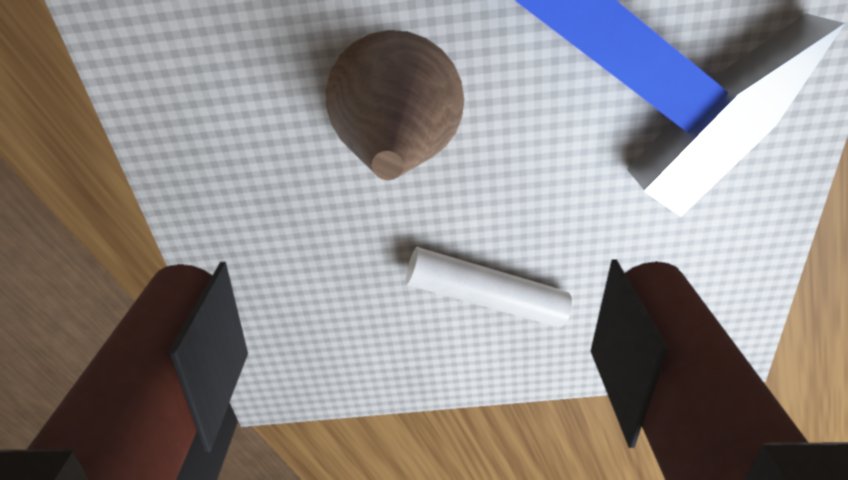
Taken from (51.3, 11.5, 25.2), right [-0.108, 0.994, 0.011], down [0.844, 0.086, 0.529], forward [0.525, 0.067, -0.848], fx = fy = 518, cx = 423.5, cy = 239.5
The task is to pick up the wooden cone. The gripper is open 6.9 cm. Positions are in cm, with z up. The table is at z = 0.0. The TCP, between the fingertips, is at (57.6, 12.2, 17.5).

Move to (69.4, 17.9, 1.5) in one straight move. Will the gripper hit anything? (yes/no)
yes

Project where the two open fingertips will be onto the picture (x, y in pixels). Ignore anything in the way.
(435, 297) and (554, 296)

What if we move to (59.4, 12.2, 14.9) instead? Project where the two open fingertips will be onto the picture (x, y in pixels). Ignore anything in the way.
(274, 298) and (548, 296)

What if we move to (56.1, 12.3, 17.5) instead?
(238, 245) and (629, 243)

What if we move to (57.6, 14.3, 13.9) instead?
(367, 225) and (640, 223)

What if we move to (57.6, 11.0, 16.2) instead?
(197, 267) and (527, 265)

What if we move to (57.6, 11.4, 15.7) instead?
(226, 253) and (540, 252)

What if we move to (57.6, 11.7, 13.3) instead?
(268, 205) and (536, 204)

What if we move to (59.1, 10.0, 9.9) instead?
(242, 191) and (452, 190)
